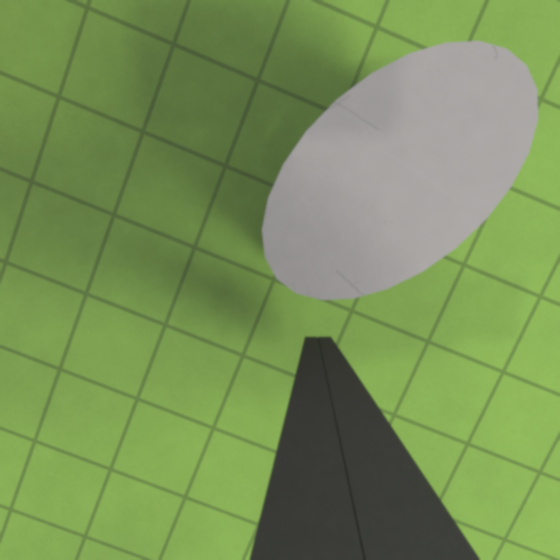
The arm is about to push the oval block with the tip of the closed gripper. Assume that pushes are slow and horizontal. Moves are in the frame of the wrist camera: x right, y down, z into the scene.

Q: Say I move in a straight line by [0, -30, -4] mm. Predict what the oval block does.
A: It slides, and turns clockwise by about 10° (seen from above).
